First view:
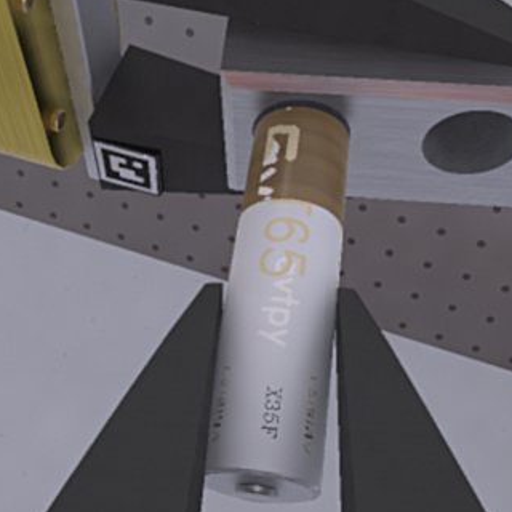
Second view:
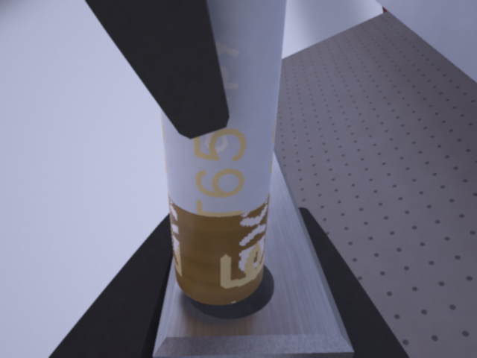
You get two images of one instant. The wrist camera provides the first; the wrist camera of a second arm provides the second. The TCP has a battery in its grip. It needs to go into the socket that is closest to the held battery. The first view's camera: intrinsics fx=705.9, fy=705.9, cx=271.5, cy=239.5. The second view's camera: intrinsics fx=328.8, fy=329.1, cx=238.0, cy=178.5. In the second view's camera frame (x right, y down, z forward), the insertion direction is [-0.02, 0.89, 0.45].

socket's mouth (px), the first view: (301, 134)
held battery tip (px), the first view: (302, 138)
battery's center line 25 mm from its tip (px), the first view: (287, 250)
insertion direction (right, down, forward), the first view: [0.07, -0.85, 0.53]
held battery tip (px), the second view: (219, 270)
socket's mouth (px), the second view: (229, 281)
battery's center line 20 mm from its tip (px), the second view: (219, 190)
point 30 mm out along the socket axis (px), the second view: (231, 152)
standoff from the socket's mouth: 3.0 mm
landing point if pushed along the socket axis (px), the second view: (219, 281)
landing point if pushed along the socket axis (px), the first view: (302, 126)

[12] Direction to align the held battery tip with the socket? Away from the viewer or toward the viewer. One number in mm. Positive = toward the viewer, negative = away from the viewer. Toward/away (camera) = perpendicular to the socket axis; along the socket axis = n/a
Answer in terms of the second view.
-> 0.2

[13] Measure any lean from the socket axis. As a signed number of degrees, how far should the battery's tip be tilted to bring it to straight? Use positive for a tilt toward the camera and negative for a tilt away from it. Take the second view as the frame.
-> +3°

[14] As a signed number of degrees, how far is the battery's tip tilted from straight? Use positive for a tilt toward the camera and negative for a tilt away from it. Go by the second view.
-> -3°

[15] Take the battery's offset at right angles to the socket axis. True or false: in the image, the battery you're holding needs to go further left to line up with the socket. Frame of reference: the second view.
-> False
